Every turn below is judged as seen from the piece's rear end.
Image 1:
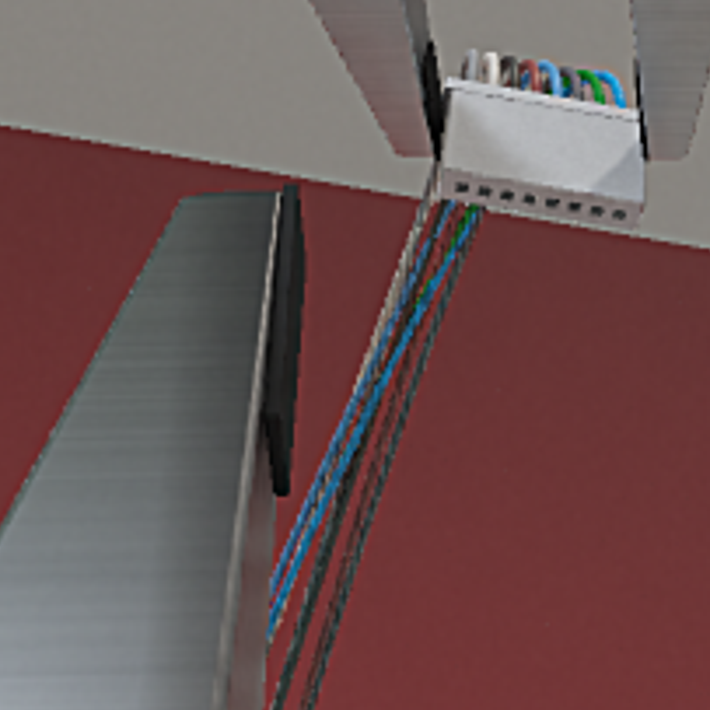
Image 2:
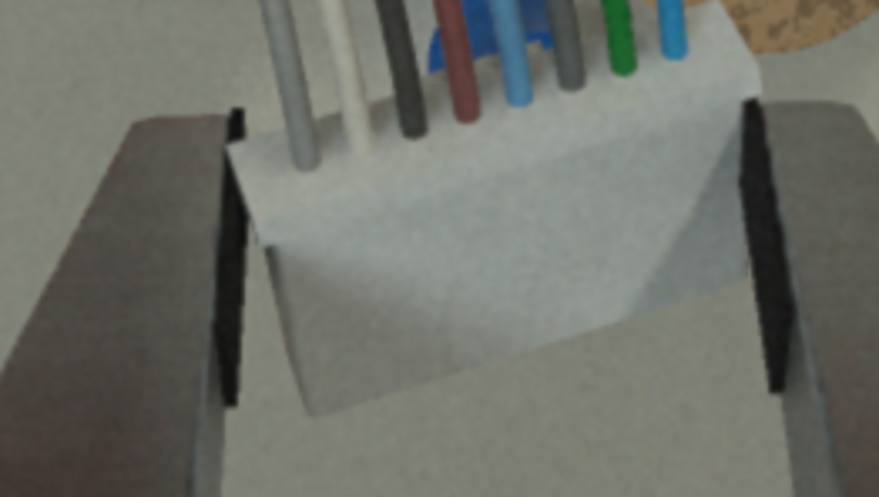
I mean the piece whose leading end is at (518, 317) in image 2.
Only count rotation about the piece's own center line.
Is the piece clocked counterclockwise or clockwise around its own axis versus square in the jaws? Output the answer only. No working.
counterclockwise
